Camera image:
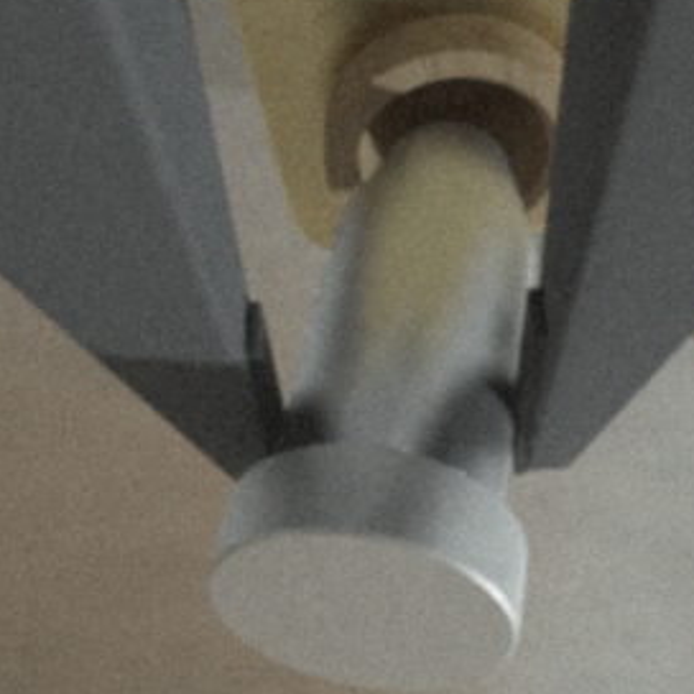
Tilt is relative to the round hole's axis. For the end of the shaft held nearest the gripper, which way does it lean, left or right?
left
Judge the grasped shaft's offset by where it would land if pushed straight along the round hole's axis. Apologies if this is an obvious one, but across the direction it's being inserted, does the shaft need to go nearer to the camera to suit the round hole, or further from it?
further
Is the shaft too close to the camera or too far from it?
Too close
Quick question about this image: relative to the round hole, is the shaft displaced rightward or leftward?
It's displaced leftward.
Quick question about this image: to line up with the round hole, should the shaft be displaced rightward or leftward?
It should be displaced rightward.
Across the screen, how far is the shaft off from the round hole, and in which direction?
1 mm to the left
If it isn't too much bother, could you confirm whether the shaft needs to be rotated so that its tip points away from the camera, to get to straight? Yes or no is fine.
No
